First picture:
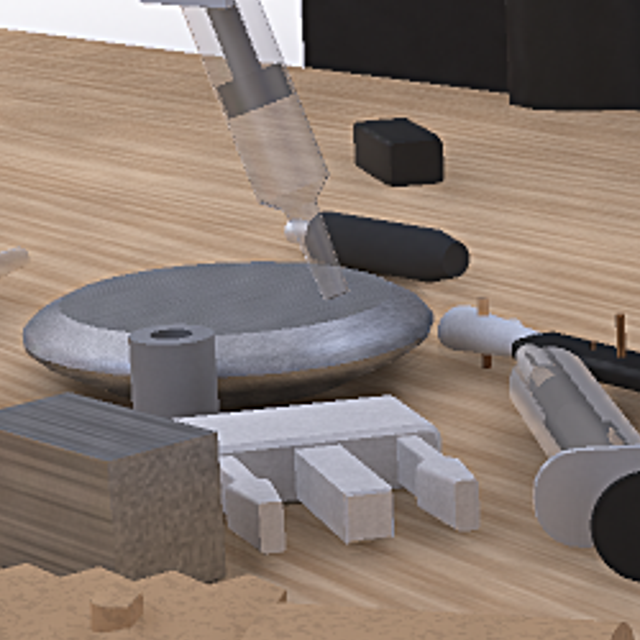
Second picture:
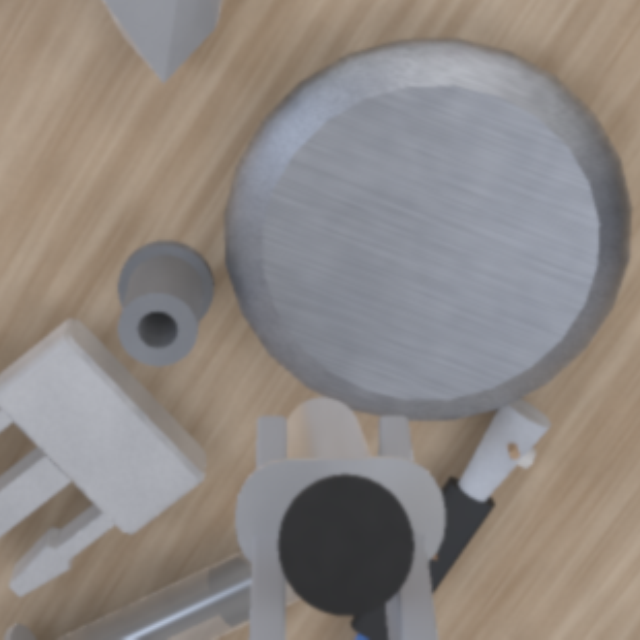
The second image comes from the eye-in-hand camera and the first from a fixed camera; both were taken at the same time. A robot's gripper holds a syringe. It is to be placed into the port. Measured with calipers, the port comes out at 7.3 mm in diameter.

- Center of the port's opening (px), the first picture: x=171, y=334
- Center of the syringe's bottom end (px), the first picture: x=336, y=296
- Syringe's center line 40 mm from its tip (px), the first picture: x=250, y=80
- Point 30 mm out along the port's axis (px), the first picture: x=159, y=158
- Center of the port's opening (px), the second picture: x=157, y=329
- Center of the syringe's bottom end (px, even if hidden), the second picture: x=318, y=419
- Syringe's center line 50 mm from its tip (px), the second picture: x=329, y=469
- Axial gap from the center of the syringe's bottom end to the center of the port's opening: 0.9 mm
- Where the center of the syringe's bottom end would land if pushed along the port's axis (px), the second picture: x=318, y=417
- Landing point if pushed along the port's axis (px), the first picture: x=336, y=301
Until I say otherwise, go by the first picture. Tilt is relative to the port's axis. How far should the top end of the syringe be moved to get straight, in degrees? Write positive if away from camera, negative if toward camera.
-9°
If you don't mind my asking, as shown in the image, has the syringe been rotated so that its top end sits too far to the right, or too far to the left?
Its top end sits 18° too far to the left.
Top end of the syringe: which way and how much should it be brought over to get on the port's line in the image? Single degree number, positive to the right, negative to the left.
18°
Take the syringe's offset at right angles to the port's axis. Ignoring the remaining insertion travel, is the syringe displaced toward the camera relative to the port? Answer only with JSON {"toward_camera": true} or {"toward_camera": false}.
{"toward_camera": false}
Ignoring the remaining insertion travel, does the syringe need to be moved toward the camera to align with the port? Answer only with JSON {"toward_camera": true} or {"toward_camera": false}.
{"toward_camera": true}
